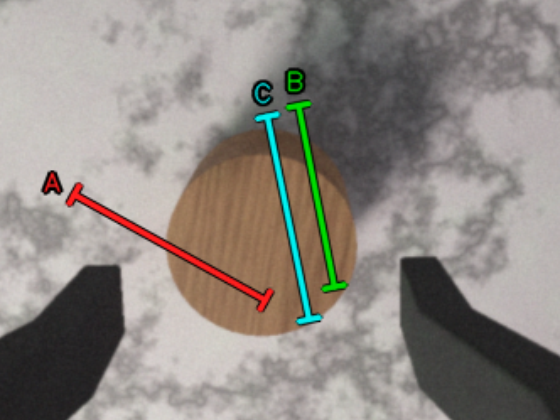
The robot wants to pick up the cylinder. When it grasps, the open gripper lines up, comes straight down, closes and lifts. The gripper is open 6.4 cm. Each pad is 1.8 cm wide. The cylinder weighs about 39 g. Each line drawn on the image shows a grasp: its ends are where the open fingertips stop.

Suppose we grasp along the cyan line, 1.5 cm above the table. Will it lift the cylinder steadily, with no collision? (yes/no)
yes
